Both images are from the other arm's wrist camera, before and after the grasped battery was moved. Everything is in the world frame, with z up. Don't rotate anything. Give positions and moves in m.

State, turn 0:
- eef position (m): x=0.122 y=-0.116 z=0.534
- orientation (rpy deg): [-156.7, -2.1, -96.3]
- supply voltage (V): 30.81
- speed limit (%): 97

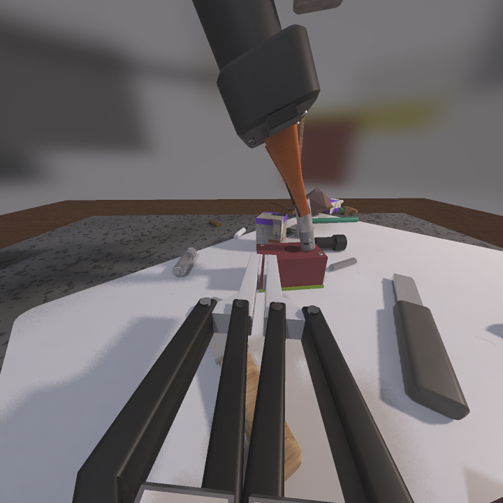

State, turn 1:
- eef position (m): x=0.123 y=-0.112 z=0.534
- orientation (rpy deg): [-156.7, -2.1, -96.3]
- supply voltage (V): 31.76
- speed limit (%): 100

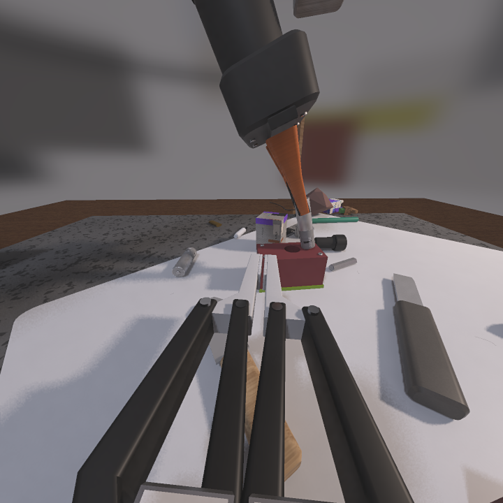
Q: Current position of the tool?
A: x=0.123 y=-0.112 z=0.534
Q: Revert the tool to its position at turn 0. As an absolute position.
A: x=0.122 y=-0.116 z=0.534
